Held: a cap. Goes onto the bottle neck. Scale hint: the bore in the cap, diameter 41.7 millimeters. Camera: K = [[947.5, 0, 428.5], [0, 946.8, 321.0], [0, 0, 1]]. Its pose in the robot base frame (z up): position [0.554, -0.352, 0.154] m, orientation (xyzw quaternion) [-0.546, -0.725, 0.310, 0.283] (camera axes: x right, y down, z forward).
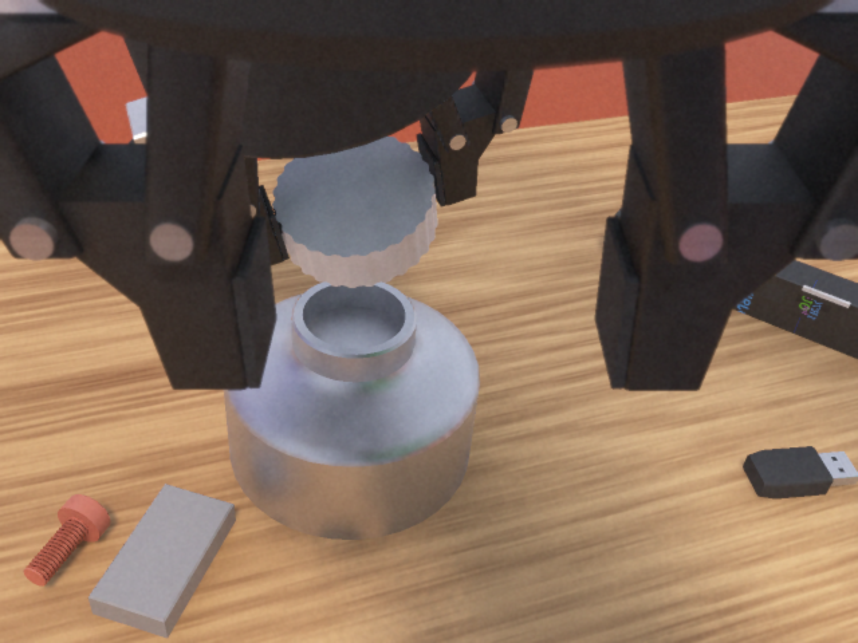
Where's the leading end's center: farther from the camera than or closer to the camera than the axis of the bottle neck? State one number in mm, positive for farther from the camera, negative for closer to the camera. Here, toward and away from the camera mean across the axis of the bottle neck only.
-2
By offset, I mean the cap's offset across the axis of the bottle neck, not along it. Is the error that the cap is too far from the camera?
No
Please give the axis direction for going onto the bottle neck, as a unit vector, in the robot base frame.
[0.00, 0.00, -1.00]
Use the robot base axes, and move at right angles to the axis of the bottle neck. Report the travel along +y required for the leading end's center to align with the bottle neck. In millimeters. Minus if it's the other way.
-1
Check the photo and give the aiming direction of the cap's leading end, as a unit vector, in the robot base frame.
[-0.31, 0.05, -0.95]
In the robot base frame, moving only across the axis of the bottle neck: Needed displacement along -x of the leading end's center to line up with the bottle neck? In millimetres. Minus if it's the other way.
2
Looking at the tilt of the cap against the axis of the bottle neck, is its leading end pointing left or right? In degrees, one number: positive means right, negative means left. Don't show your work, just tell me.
8.0
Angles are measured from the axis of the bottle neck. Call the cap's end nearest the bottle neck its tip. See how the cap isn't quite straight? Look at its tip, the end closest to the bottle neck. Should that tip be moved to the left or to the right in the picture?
Left
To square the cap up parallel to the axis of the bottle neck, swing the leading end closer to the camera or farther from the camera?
Closer
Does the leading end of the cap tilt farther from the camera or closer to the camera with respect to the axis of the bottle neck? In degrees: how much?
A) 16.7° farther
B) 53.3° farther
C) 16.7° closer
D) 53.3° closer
A
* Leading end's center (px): (359, 223)
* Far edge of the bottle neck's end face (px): (355, 277)
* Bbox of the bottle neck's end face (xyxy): [293, 277, 413, 354]
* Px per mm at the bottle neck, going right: 3.2
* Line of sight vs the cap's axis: 39.2°
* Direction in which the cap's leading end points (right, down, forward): [0.06, 0.54, 0.84]
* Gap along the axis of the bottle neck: 36 mm
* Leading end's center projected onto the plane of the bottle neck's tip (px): (356, 318)
